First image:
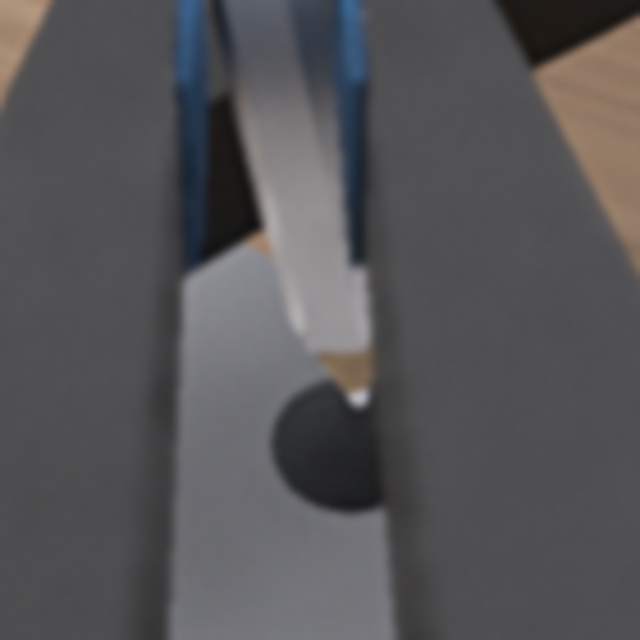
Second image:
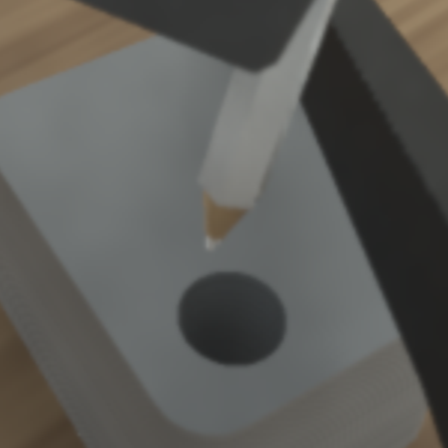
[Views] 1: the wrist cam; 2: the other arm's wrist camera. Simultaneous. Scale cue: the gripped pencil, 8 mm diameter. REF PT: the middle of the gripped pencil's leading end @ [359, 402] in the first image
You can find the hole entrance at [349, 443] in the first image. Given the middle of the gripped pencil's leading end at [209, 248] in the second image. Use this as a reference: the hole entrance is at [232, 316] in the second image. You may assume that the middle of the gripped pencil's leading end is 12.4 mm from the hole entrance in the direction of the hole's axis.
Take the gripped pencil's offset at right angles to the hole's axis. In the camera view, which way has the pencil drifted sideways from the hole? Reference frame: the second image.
To the left
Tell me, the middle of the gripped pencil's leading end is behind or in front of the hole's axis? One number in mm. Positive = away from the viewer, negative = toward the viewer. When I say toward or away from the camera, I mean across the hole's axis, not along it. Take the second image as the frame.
0.5
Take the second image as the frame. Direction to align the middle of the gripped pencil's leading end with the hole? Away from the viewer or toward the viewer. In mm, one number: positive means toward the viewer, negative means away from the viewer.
0.5
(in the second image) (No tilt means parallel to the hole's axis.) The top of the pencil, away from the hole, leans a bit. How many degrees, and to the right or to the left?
9° to the right
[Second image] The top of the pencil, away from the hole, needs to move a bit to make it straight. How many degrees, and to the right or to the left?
9° to the left
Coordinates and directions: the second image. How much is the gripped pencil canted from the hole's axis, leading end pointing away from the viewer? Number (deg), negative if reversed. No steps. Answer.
-7
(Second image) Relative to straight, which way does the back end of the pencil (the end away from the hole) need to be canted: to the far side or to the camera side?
Camera side
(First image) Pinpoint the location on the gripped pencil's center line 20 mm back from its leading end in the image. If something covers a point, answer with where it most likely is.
[320, 232]
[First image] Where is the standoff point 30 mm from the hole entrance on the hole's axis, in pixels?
[356, 233]
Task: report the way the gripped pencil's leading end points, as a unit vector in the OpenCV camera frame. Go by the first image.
[0.18, 0.74, 0.65]
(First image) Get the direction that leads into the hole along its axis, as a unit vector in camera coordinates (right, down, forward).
[0.02, 0.67, 0.74]
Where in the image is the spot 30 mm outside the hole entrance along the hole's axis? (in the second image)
[254, 156]
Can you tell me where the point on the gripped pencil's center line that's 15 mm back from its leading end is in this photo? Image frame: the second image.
[241, 156]
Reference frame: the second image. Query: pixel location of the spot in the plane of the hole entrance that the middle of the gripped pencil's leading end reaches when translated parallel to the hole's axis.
[203, 308]
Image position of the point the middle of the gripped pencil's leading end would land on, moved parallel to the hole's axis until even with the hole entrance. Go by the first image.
[356, 481]
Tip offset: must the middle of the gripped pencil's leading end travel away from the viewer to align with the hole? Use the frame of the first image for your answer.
yes
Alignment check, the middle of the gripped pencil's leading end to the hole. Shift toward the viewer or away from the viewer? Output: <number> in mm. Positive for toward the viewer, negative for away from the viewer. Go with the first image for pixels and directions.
-3.7
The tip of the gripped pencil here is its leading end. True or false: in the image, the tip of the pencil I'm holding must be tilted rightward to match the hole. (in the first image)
False
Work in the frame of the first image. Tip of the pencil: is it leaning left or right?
Right.
